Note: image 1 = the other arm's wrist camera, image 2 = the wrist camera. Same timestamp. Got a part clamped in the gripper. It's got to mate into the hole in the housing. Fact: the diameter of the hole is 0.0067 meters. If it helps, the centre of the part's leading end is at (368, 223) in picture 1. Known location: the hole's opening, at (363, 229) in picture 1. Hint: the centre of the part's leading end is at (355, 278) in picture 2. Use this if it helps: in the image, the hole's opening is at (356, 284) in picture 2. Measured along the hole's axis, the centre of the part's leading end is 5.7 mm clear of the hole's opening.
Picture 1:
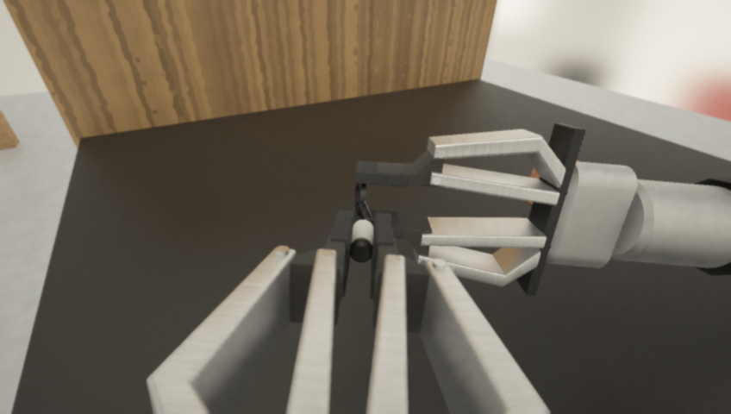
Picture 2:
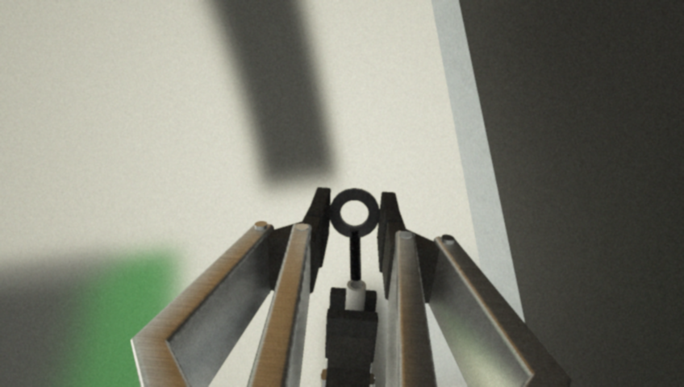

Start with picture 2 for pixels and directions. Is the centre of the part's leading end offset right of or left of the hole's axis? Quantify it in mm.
left, 0.7 mm
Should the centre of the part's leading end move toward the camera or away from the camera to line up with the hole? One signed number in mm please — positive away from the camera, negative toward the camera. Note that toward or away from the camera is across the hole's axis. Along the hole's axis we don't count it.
+2.5
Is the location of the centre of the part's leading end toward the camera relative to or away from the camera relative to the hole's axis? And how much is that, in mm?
toward, 2.5 mm
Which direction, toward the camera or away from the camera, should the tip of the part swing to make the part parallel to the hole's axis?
away
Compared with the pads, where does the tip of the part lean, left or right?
right
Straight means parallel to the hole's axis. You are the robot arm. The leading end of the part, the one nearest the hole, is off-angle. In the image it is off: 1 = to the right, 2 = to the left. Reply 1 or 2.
1
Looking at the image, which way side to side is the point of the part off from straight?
Right
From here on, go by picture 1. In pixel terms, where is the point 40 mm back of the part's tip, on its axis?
(359, 192)
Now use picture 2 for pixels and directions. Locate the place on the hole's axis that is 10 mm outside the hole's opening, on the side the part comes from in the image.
(357, 269)
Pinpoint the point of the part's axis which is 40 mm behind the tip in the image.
(354, 204)
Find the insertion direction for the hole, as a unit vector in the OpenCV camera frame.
[-0.05, 0.92, 0.38]
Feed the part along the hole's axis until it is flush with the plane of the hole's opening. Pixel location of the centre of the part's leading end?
(355, 287)
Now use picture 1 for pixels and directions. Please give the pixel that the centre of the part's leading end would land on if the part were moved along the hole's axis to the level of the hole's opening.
(368, 228)
